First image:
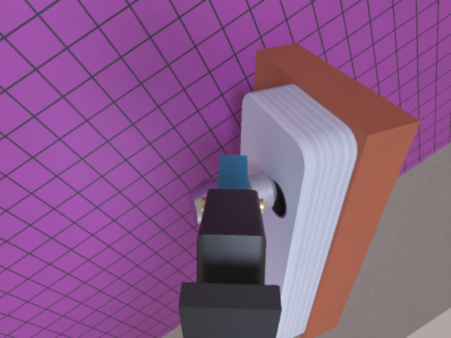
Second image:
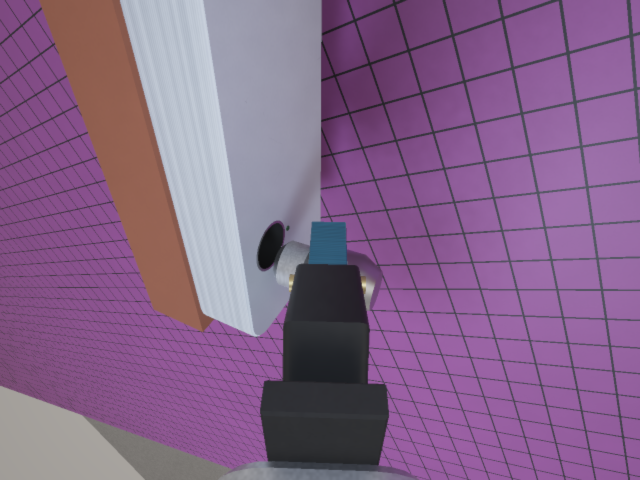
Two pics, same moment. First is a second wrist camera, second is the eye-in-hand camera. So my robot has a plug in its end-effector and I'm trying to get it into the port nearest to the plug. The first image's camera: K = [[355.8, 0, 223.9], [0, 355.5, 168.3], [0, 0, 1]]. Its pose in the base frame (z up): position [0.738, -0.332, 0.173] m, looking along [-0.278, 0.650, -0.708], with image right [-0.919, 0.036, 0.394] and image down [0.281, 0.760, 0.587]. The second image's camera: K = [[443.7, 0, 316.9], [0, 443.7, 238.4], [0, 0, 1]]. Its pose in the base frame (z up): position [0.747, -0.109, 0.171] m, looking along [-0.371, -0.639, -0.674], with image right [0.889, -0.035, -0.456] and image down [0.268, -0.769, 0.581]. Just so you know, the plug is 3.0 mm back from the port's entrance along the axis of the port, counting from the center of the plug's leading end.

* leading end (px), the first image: (270, 188)
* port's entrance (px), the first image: (276, 198)
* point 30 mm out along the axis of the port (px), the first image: (217, 217)
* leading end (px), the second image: (280, 260)
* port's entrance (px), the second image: (271, 246)
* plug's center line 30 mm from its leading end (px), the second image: (357, 284)
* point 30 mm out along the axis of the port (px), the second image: (347, 273)
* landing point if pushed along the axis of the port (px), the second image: (273, 258)
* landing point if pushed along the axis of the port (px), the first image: (276, 187)

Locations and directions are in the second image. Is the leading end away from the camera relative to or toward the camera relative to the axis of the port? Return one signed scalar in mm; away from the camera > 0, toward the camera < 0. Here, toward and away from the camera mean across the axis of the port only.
5.6

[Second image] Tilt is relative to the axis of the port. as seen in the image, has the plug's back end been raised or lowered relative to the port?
it's been raised.

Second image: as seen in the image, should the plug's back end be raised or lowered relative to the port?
it should be lowered.

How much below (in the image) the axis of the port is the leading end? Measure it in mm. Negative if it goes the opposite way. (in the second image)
3.9

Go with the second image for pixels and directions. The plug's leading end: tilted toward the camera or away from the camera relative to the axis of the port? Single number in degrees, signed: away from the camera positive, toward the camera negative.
-3

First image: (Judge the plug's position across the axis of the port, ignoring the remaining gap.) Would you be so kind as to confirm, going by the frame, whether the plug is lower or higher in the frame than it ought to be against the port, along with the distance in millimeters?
Higher, 5.1 mm

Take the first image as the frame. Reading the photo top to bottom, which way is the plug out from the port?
Toward the top
